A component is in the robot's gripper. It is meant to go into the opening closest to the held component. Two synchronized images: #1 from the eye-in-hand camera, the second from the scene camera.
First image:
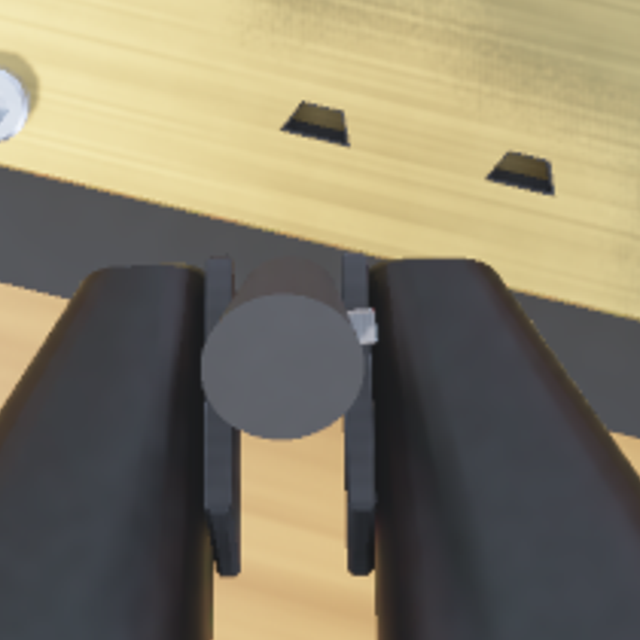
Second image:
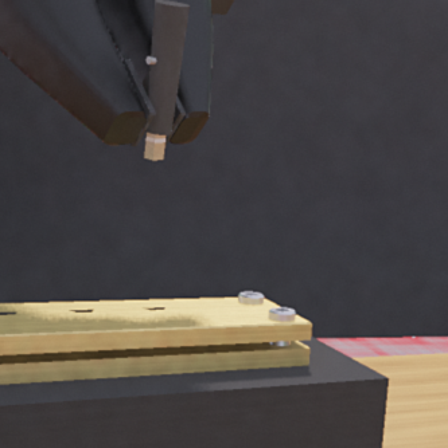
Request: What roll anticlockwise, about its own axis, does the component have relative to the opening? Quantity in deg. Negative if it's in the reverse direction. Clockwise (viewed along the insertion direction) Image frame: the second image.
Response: +20.0

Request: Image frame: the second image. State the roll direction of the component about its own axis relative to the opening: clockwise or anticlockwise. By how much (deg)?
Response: anticlockwise, 20.0 degrees

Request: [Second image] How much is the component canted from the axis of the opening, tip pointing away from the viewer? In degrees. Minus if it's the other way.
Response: +11.4

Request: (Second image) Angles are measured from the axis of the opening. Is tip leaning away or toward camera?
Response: away

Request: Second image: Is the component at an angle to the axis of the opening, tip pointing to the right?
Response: no

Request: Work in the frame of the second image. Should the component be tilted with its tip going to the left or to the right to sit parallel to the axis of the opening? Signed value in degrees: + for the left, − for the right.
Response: -4.4

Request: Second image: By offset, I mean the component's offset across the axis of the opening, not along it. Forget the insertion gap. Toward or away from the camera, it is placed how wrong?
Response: Too far away from the camera

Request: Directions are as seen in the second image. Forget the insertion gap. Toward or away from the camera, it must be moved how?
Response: Toward the camera
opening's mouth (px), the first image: (318, 122)
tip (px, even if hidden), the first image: (289, 290)
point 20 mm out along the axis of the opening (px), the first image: (309, 184)
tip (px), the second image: (155, 158)
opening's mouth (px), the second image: (155, 308)
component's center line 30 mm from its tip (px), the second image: (169, 27)
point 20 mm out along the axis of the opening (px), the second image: (157, 226)
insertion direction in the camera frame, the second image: [-0.07, 0.96, 0.26]
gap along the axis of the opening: 35.6 mm
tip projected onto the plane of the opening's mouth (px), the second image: (150, 305)
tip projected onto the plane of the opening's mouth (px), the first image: (310, 159)

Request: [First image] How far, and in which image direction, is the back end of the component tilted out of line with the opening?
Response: 1.8° to the right
